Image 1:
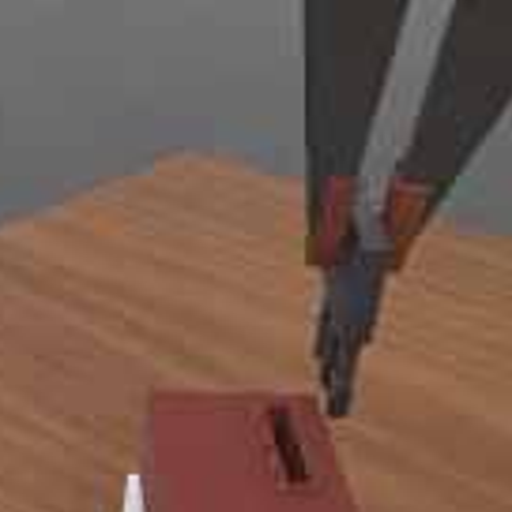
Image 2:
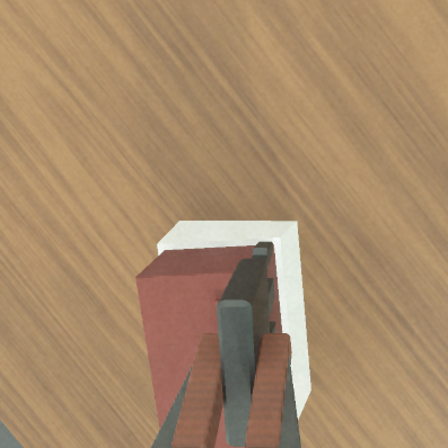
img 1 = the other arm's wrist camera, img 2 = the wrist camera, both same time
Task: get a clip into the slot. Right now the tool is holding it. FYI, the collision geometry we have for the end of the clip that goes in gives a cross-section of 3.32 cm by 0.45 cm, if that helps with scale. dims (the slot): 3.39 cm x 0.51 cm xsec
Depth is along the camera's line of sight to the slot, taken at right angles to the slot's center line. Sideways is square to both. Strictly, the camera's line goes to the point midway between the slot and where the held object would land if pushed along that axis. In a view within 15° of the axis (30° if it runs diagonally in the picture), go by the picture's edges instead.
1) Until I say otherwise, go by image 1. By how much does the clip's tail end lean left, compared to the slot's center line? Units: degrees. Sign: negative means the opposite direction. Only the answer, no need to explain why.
-1
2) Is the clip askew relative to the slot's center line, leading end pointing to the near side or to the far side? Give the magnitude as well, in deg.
Far side, 2°
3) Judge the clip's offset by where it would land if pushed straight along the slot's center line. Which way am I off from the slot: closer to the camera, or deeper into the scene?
Deeper into the scene.
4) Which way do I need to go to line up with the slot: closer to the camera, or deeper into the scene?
Closer to the camera.
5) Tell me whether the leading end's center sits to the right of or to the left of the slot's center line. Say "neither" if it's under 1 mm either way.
Right
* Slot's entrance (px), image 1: (286, 442)
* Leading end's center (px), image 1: (329, 384)
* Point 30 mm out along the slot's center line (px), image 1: (305, 317)
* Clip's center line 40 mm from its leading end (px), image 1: (359, 224)
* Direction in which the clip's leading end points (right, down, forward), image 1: [-0.09, 0.79, 0.60]
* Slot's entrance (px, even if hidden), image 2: (233, 353)
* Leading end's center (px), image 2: (267, 287)
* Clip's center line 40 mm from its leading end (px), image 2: (240, 369)
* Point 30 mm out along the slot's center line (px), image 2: (206, 417)
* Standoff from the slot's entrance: 2.4 mm
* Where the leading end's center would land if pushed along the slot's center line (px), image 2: (268, 283)
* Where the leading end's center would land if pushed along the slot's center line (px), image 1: (327, 393)
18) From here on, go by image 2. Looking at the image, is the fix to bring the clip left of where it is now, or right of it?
The fix is to bring it left.
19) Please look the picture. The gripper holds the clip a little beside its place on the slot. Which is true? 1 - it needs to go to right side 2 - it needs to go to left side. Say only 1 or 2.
2
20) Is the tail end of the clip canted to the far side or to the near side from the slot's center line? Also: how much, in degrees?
Far side, 2°
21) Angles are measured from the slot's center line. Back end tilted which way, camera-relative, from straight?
Away from the camera.
